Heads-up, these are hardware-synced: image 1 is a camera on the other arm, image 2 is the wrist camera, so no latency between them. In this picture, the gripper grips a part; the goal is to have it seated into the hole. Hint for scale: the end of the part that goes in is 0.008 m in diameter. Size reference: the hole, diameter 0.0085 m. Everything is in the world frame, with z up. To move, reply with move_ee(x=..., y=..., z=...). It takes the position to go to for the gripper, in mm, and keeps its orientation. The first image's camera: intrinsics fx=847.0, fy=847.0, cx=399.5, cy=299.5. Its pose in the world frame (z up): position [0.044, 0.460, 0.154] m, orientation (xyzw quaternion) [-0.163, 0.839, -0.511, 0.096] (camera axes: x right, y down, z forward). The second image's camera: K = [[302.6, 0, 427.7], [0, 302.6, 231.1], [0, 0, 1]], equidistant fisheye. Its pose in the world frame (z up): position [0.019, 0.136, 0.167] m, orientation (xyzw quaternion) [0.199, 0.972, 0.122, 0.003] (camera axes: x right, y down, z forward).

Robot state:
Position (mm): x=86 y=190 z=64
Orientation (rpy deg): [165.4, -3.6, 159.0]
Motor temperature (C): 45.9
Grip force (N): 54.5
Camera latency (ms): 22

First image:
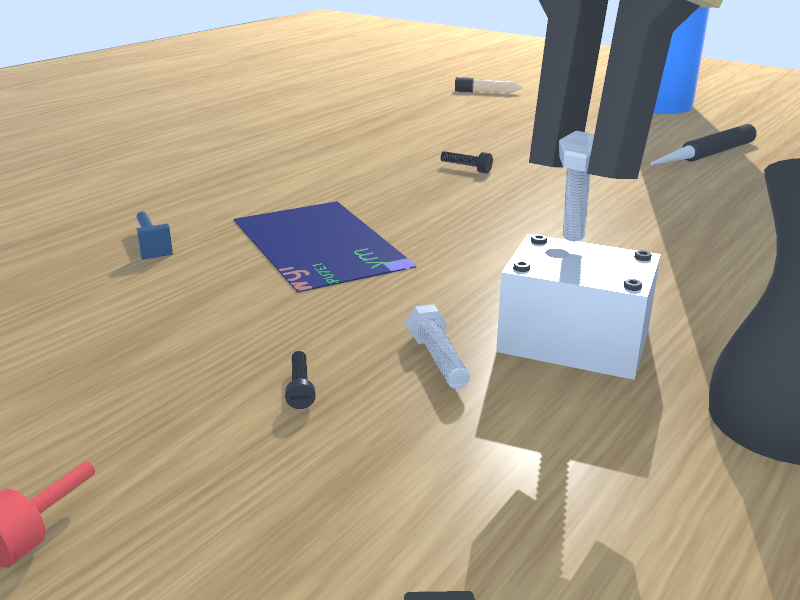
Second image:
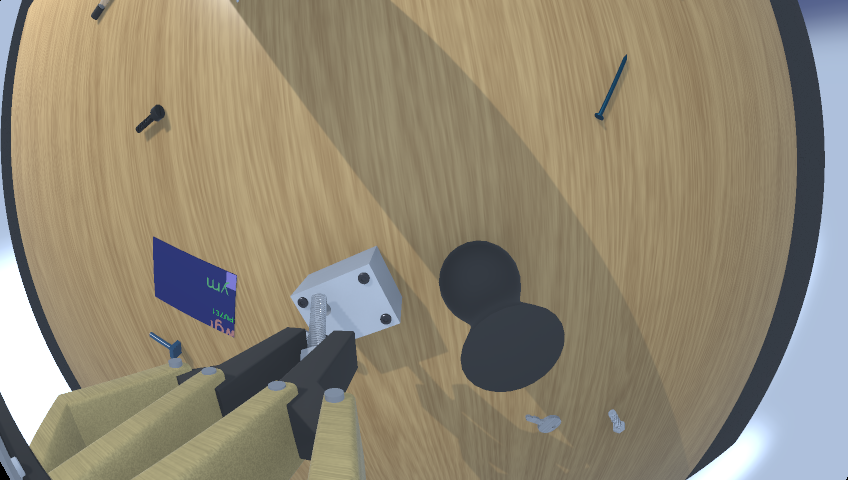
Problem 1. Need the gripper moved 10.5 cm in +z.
move_ee(x=86, y=190, z=169)
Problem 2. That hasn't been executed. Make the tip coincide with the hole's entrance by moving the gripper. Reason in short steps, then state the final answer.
Now at x=86 y=190 z=64
Move by x=4 y=8 z=-5
x: 86 + 4 = 90
y: 190 + 8 = 198
z: 64 - 5 = 59
Answer: move_ee(x=90, y=198, z=59)
